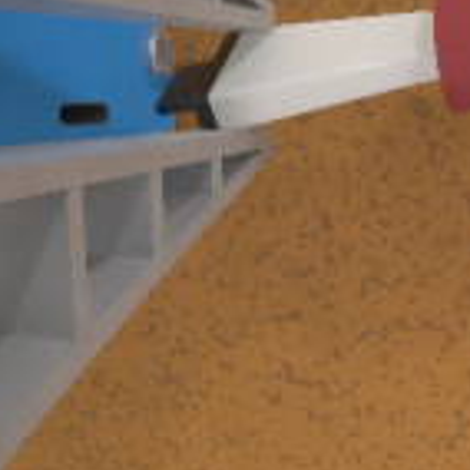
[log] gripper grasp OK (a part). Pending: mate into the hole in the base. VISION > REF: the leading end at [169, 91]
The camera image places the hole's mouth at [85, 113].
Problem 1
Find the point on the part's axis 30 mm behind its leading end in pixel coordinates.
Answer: [407, 48]
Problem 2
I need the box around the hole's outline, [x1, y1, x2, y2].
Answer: [60, 104, 108, 124]
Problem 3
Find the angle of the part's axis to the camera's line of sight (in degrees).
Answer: 64.0 deg
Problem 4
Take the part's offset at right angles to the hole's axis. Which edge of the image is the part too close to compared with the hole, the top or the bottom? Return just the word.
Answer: top
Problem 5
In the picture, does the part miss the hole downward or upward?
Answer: It misses upward in the picture.
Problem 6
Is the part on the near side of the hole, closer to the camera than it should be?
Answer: No
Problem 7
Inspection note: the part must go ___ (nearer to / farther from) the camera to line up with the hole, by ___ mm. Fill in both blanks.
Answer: Nearer to, 7.1 mm
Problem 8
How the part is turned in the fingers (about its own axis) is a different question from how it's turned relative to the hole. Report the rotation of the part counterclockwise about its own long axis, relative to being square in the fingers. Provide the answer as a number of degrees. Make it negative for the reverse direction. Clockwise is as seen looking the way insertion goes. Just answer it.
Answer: 30.1
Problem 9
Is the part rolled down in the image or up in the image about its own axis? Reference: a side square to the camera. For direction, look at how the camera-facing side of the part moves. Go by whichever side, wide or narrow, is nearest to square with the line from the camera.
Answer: down
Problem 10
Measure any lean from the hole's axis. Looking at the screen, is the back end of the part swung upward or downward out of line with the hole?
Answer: upward
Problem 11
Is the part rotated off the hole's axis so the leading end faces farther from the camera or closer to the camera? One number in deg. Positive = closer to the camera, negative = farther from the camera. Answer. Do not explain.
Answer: 1.5
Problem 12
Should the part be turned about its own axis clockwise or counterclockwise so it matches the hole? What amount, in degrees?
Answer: clockwise, 30.3 deg
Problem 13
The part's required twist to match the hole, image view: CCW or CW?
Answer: CW
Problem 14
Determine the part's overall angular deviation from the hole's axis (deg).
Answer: 5.1 deg
